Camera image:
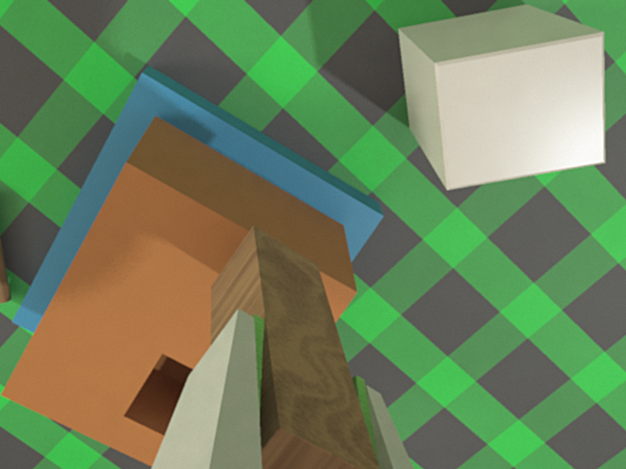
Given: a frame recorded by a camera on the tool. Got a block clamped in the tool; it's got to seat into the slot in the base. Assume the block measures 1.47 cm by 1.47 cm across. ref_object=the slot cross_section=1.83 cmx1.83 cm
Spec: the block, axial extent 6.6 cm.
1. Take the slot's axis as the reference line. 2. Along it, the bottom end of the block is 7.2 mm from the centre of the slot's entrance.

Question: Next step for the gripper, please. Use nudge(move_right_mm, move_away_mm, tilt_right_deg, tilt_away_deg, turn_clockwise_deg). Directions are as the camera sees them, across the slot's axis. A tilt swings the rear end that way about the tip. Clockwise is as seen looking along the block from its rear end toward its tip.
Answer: nudge(-13.1, 36.3, -4, 1, -3)
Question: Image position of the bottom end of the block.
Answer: (264,275)
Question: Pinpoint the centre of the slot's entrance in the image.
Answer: (180,404)
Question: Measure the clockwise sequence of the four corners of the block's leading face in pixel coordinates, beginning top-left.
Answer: (253,225), (317,264), (274,322), (211,286)
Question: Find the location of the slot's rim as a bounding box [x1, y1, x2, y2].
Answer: [123, 353, 237, 451]
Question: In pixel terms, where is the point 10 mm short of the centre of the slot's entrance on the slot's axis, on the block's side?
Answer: (174,430)
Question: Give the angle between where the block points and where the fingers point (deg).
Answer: 5
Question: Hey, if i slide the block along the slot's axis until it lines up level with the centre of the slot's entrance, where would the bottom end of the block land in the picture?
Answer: (264,260)
